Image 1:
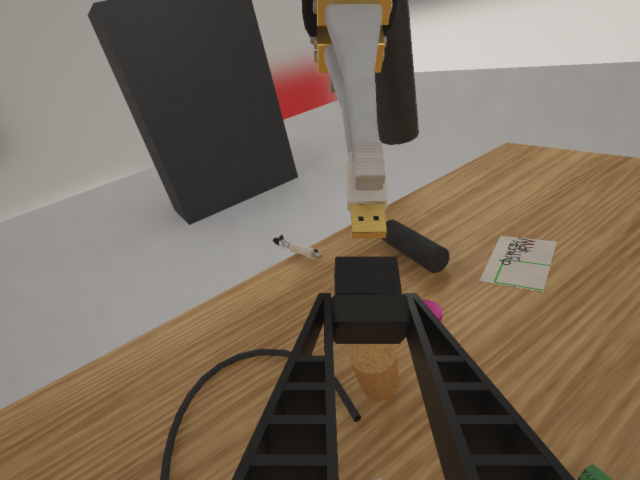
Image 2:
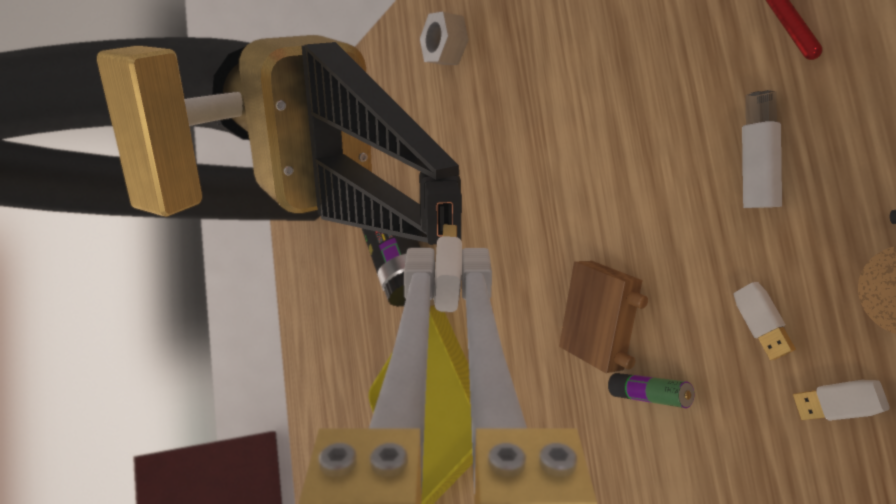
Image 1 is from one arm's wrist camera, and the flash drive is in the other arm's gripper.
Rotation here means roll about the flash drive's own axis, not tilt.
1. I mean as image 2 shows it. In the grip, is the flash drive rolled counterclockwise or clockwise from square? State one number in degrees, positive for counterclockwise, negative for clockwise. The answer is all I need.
-4

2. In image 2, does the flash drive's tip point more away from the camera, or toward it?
away
